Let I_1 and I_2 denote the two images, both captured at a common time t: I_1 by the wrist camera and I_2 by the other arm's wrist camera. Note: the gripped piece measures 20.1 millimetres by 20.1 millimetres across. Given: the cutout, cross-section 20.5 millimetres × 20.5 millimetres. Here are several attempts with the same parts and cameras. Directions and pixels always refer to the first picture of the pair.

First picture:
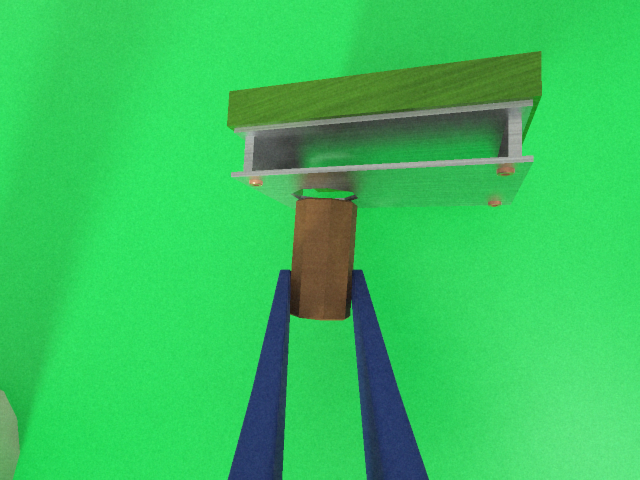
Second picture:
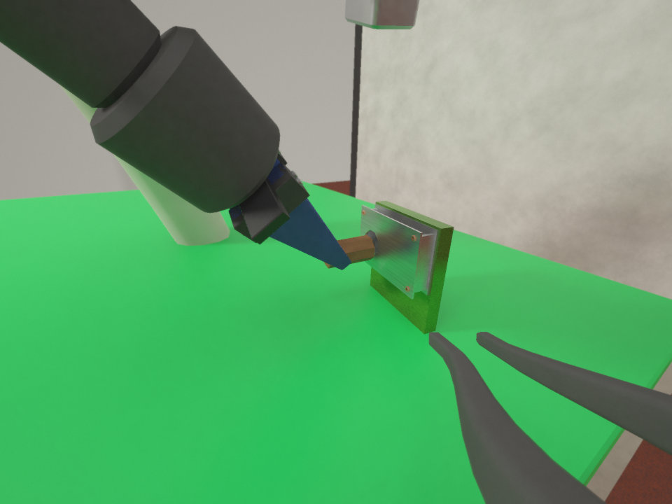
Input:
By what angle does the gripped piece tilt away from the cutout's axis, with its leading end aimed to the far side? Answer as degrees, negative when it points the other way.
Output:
-4
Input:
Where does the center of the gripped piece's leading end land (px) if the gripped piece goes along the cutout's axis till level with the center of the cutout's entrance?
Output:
(327, 198)

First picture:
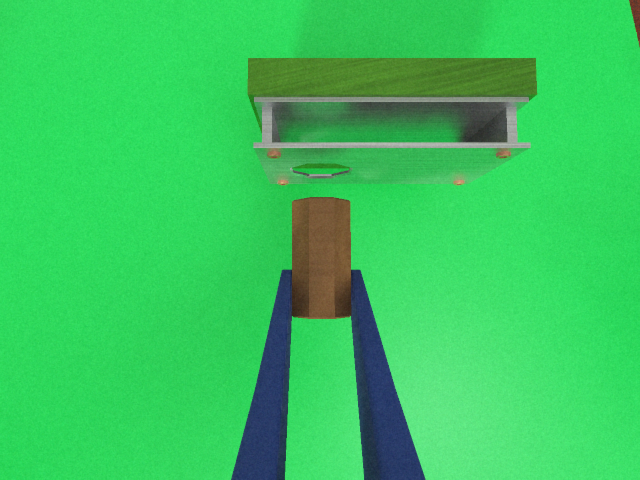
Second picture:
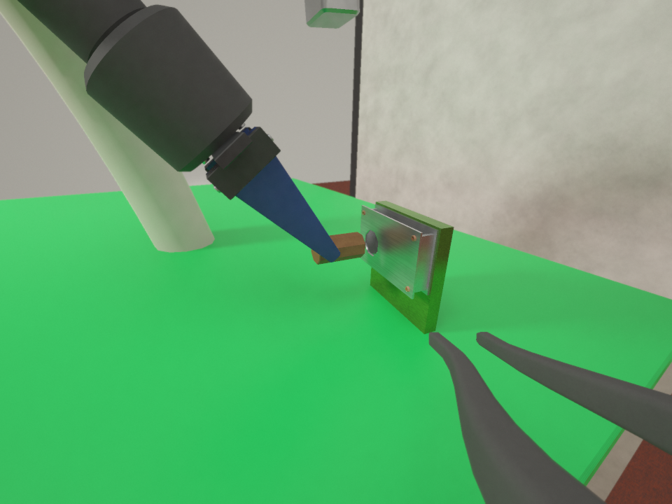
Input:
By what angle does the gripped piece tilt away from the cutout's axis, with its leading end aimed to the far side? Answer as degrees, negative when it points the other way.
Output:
0
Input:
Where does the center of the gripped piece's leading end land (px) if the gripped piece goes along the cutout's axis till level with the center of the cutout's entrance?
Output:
(321, 171)

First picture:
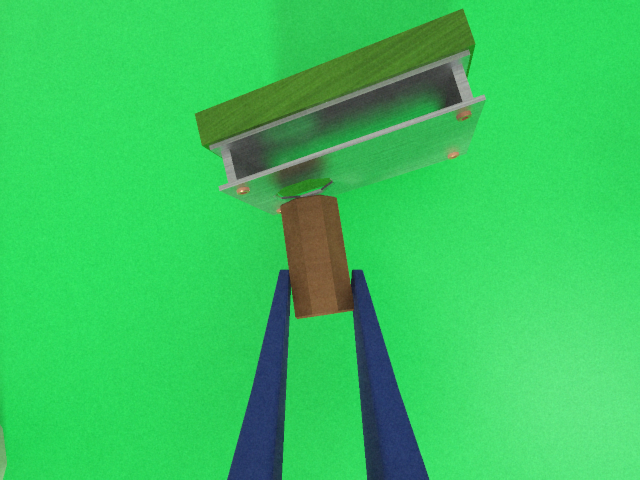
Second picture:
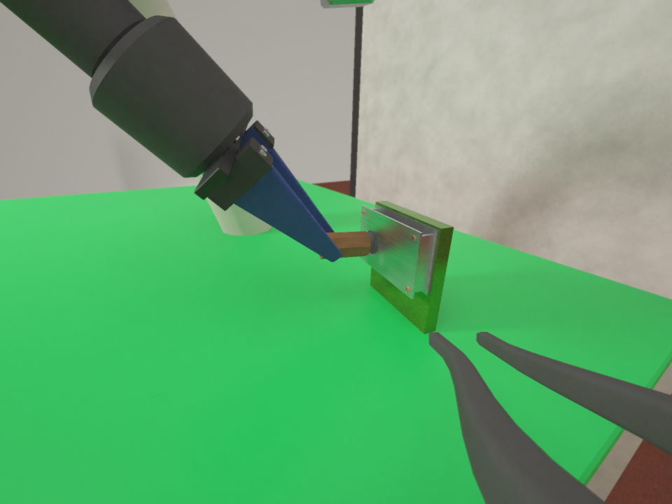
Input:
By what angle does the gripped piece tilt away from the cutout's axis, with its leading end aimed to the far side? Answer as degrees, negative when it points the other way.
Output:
2
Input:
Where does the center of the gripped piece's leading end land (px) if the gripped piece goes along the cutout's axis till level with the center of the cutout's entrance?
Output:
(304, 190)
